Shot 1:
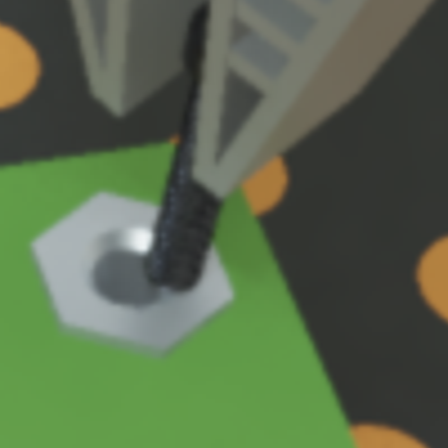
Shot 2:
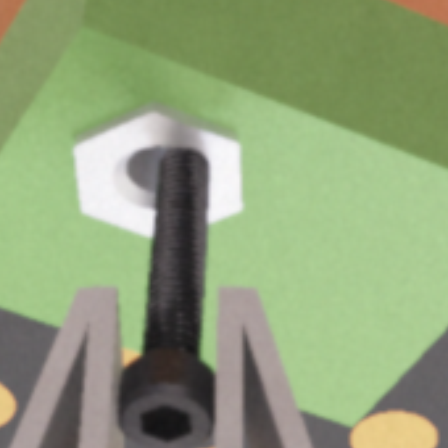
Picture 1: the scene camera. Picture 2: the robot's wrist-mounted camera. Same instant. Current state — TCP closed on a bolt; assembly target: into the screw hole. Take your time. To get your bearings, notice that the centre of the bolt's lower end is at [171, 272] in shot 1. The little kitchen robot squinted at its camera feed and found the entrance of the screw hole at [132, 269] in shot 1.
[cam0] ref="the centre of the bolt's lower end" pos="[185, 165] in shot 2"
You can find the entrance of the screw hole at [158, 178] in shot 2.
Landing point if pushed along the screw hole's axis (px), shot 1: [171, 275]
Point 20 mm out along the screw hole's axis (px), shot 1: [170, 107]
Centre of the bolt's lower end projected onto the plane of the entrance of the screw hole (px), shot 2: [185, 163]
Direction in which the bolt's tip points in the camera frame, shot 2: [0.02, -0.51, 0.86]
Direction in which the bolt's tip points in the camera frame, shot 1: [-0.06, 0.69, 0.72]
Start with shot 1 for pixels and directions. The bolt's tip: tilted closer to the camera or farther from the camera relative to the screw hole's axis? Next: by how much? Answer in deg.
Closer, 4°
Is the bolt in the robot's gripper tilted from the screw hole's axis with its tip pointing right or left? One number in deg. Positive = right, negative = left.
-1
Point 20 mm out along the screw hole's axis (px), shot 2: [147, 363]
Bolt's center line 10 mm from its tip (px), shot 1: [195, 189]
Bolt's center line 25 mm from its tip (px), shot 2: [168, 391]
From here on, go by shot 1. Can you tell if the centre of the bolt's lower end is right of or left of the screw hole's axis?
Right
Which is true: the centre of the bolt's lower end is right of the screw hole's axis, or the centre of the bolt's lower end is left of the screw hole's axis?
Right
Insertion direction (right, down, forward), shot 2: [0.01, -0.57, 0.82]
